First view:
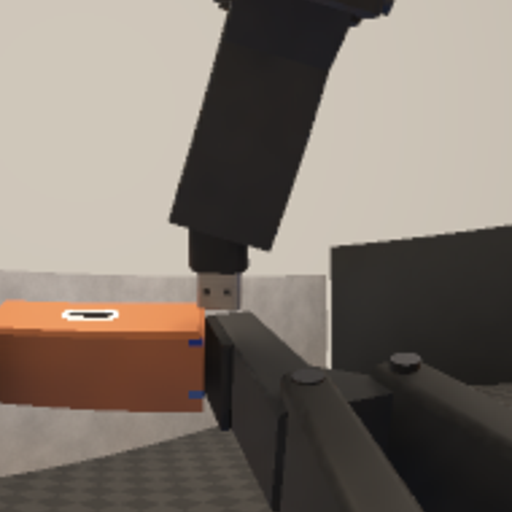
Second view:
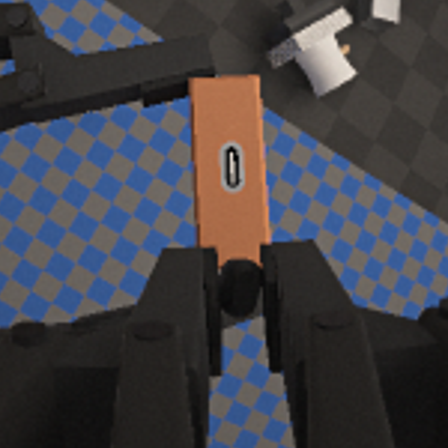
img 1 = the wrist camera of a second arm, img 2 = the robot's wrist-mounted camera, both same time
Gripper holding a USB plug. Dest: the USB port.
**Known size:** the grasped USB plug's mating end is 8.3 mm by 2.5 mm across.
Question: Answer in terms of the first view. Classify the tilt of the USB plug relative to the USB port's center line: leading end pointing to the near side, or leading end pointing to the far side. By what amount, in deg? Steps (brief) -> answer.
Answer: If it were straight, the USB plug would be seen about 67° from end-on
It's seen about 74° from end-on
Its back end leans 74 - 67 = 7° to the far side, so its leading end points to the near side
Final answer: 7 degrees to the near side
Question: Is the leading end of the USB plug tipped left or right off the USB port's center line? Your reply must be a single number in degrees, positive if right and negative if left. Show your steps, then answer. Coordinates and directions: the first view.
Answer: Leading end at (219, 308)
10 mm back along its center line: (218, 253)
If it were straight, that would be at (218, 255)
The difference has a component of 0.8 px right
At about 5.69 px/mm, that's 0.8 / 5.69 = 0.1 mm
Its back end leans asin(0.1 / 10) = 1° that way, so its leading end points left
Final answer: -1
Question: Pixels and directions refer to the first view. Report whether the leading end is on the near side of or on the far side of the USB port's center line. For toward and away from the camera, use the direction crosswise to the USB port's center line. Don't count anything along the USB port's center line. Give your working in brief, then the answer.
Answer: Leading end at (219, 308), USB port at (90, 314)
Gap along the axis ≈ 2.0 mm
Pushed straight in, it lands at (219, 318)
Its miss has a component of 9.8 px to the near side
Scale that way ≈ 2.16 px/mm
Offset = 9.8 / 2.16 = 4.5 mm
Final answer: near side
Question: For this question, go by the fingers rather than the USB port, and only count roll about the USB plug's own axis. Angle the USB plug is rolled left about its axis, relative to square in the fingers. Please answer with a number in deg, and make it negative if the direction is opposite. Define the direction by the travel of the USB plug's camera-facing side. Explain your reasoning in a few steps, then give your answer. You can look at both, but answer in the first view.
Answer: Across its leading end, its midline runs from (197, 307) to (241, 309)
Square in the fingers, that would run from (196, 308) to (242, 307)
So it's rolled about 17° left
Final answer: 17
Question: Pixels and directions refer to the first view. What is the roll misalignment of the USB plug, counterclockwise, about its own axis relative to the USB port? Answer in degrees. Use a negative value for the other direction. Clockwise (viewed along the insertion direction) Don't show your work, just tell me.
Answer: -17
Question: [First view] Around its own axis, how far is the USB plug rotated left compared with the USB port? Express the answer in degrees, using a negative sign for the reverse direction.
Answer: 17
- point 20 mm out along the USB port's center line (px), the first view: (83, 211)
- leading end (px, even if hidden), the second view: (229, 283)
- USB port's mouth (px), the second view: (232, 167)
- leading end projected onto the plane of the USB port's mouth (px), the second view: (229, 282)
